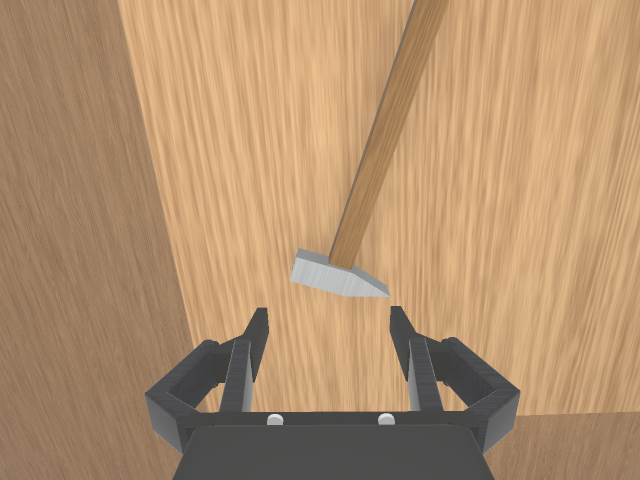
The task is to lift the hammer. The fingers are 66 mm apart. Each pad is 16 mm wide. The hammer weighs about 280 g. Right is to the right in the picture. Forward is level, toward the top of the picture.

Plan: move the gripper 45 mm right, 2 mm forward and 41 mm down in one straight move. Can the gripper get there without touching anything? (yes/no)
yes
